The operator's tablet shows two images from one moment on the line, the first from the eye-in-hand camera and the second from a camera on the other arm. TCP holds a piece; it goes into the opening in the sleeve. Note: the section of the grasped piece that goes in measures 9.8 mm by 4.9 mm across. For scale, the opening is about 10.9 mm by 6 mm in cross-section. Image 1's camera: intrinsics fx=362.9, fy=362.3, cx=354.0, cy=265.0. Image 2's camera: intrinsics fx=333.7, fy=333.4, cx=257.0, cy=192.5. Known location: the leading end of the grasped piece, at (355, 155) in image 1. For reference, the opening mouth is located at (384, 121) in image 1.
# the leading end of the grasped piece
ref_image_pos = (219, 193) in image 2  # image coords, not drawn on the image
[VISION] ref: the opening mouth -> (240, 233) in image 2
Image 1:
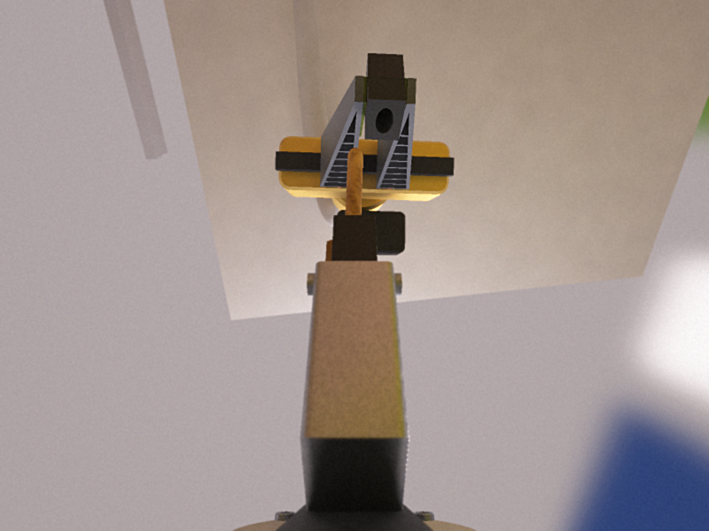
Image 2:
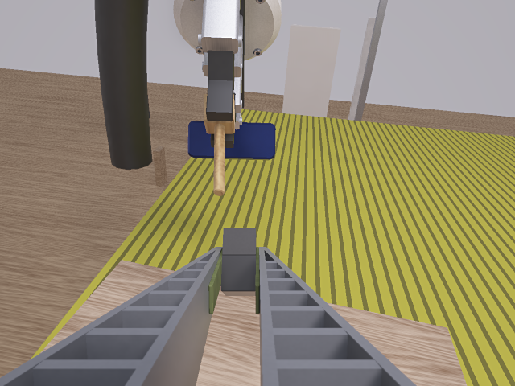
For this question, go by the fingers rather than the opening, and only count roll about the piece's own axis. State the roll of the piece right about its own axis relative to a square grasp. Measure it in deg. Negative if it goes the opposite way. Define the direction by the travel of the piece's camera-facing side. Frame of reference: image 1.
0
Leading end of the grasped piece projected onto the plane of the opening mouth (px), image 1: (355, 113)
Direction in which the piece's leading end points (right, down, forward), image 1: [0.03, -0.95, 0.32]
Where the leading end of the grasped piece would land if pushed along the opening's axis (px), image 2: (217, 235)
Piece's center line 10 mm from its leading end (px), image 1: (354, 183)

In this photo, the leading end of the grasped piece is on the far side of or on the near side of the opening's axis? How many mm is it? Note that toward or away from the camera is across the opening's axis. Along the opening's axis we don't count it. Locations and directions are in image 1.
3.9 mm to the near side
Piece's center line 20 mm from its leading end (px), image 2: (219, 151)
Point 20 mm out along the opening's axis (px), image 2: (241, 189)
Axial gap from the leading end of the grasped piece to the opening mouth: 19.1 mm

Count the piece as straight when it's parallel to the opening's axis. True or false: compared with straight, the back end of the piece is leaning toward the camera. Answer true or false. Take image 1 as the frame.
false

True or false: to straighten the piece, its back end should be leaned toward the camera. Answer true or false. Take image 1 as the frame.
true

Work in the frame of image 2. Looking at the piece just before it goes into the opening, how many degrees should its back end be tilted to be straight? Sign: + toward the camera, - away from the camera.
-7°

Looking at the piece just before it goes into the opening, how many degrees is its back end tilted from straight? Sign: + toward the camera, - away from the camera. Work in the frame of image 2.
+7°
